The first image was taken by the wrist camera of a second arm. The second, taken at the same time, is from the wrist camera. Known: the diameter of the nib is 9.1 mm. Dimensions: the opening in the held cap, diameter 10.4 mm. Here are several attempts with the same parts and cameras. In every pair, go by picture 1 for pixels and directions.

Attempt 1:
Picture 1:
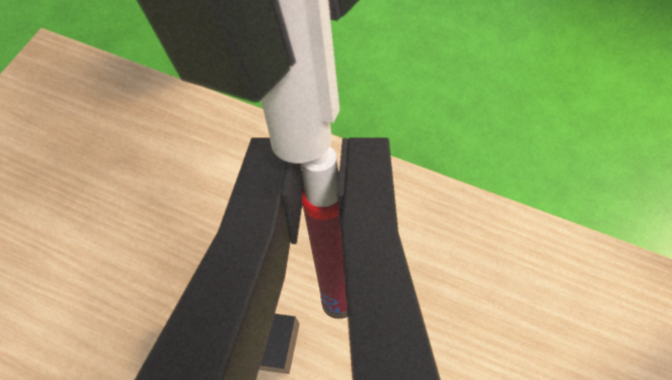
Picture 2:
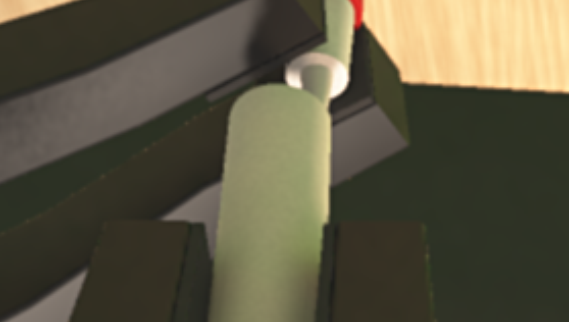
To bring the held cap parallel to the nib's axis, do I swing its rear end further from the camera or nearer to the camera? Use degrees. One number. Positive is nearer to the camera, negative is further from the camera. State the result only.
2

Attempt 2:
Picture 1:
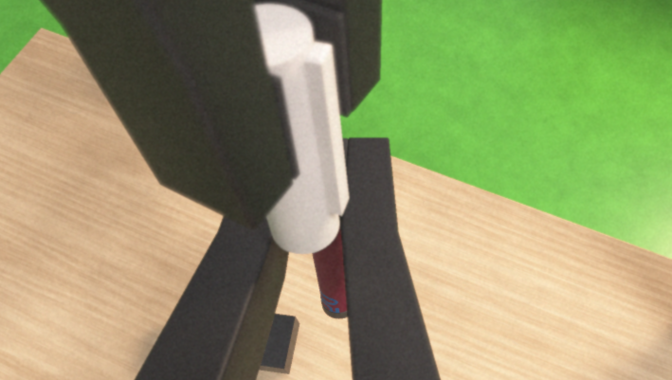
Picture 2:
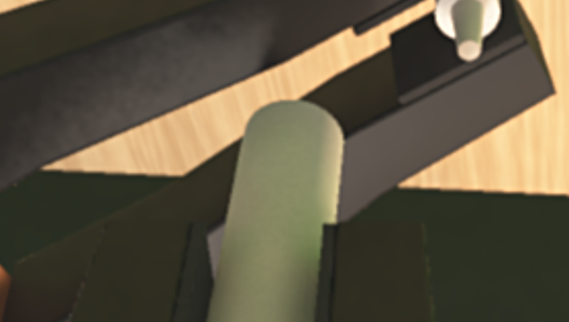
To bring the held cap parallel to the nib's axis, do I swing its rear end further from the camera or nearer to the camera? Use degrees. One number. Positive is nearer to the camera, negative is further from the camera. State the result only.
-1

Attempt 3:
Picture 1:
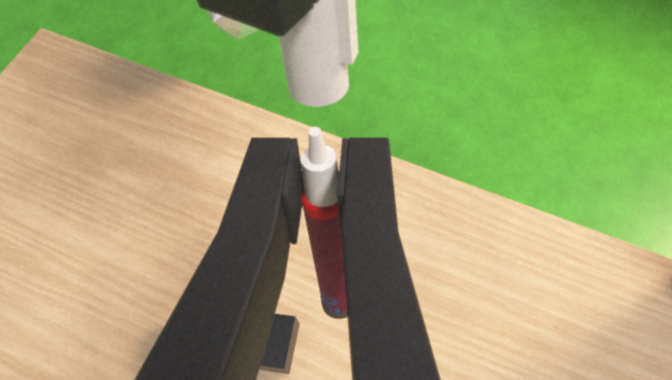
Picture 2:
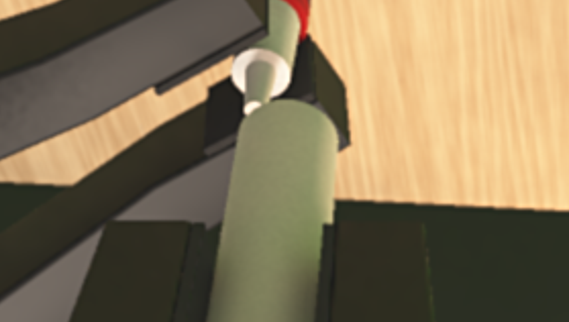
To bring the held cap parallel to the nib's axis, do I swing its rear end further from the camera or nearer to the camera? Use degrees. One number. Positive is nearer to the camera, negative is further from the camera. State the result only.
0
